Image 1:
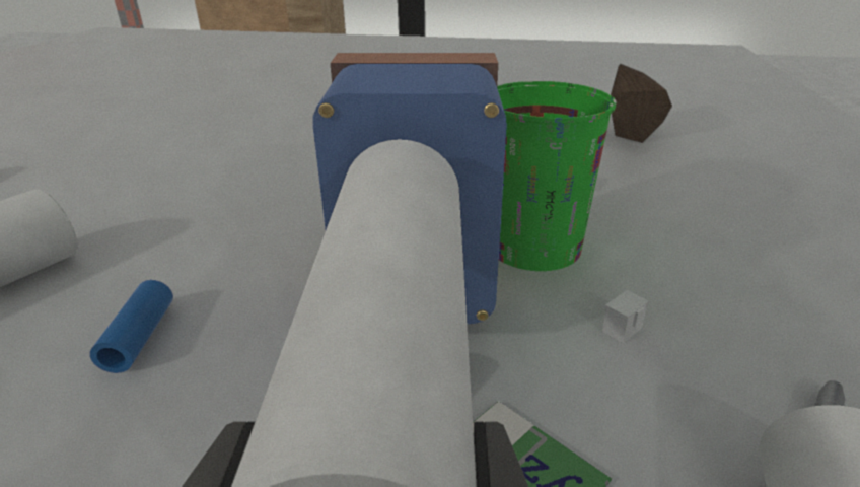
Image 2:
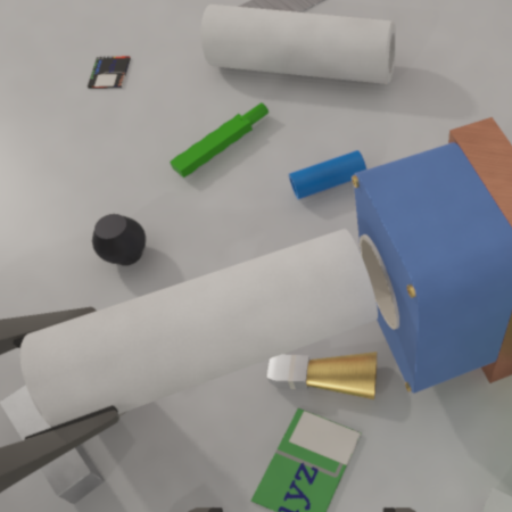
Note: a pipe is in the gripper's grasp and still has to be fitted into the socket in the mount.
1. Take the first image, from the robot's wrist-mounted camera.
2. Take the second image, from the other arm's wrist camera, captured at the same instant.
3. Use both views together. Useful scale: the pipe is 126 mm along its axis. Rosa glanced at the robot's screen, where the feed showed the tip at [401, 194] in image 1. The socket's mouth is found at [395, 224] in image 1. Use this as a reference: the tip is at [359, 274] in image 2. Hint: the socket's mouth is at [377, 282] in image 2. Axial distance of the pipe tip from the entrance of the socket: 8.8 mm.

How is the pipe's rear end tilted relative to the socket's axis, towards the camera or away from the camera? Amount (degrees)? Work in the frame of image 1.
0°
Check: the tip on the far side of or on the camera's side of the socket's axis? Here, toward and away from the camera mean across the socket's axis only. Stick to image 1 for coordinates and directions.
Camera's side
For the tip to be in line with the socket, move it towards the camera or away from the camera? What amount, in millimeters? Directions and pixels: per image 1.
Away, 17.0 mm
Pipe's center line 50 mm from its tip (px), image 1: [389, 274]
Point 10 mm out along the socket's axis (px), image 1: [393, 238]
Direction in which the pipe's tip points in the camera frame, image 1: [0.00, -0.50, 0.86]
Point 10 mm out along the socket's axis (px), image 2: [356, 290]
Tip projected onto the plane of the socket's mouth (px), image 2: [379, 267]
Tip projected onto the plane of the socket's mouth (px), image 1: [403, 183]
